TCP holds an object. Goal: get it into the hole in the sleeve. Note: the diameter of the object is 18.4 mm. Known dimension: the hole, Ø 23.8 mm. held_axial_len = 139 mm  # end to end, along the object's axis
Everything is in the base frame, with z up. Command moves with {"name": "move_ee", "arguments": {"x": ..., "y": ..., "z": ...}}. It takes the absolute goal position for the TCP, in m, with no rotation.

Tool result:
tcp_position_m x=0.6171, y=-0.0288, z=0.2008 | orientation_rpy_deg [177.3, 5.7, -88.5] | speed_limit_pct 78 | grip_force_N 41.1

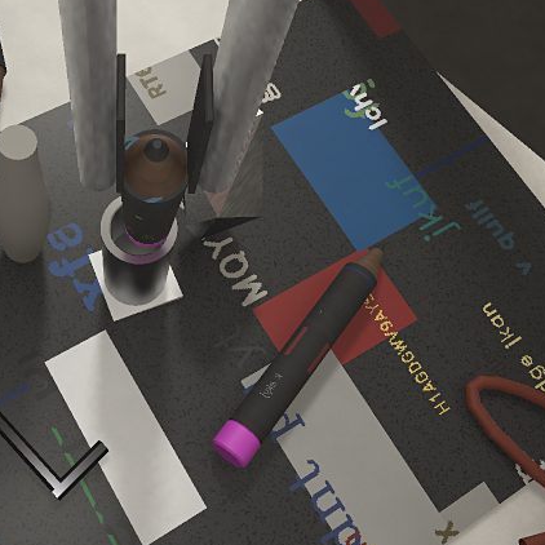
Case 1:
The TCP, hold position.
{"name": "move_ee", "arguments": {"x": 0.6171, "y": -0.0288, "z": 0.2008}}
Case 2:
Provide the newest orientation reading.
[177.3, 5.7, -88.5]
